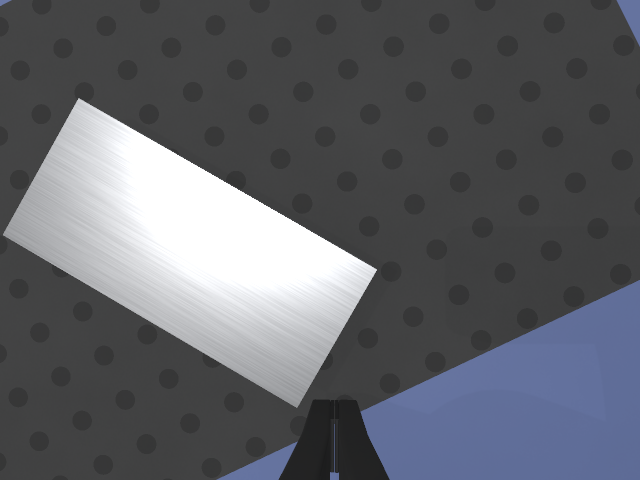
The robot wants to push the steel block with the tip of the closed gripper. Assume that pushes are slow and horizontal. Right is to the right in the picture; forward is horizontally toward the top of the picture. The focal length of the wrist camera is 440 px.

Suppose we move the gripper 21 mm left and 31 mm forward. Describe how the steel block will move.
It slides along with almost no turn.

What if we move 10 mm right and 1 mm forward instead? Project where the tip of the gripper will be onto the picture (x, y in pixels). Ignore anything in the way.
(361, 420)

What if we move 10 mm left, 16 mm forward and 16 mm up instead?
(304, 394)

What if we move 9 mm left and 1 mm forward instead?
(309, 421)
